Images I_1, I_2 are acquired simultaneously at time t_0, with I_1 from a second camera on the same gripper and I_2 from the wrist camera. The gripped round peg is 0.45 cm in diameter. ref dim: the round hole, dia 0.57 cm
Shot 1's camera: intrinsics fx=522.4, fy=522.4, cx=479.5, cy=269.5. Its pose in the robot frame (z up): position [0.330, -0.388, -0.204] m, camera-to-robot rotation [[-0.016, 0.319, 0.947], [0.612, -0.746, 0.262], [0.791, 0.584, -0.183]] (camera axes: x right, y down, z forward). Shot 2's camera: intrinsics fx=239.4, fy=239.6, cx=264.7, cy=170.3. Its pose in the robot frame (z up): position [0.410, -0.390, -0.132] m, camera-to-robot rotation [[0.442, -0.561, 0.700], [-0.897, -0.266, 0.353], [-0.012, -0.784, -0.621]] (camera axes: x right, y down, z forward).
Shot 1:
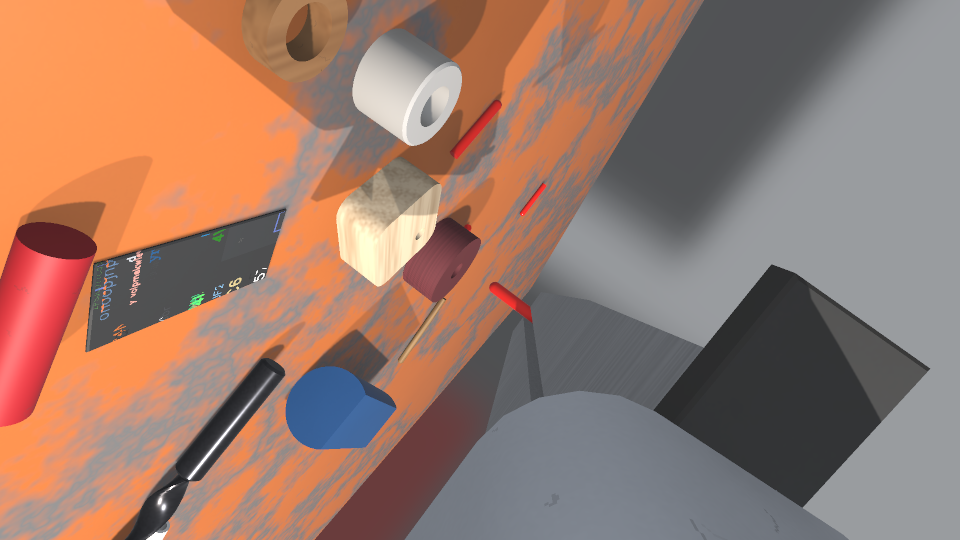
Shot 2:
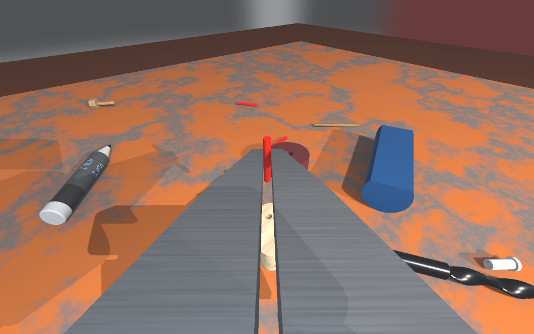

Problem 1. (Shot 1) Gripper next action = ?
It's lined up and straight, so slide it straight in.
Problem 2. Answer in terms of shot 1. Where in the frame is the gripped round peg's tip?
(490, 284)
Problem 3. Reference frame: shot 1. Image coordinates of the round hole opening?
(420, 233)
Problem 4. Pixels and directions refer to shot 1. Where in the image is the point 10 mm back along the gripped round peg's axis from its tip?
(511, 300)
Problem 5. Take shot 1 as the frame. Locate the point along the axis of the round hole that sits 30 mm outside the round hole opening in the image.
(482, 279)
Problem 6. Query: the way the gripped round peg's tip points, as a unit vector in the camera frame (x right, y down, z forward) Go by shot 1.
[-0.79, -0.59, 0.19]
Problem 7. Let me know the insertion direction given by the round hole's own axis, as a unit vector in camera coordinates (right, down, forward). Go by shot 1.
[-0.79, -0.58, 0.18]
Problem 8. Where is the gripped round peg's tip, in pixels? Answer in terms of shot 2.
(267, 181)
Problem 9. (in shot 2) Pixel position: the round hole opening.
(268, 216)
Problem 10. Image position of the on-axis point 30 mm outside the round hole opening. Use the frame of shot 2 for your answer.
(267, 185)
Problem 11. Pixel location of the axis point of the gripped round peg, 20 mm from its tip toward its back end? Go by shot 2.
(267, 156)
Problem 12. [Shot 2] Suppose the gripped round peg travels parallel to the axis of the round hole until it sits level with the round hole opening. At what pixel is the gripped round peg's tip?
(267, 216)
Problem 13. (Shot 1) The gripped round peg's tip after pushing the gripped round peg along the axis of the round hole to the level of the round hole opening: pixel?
(421, 232)
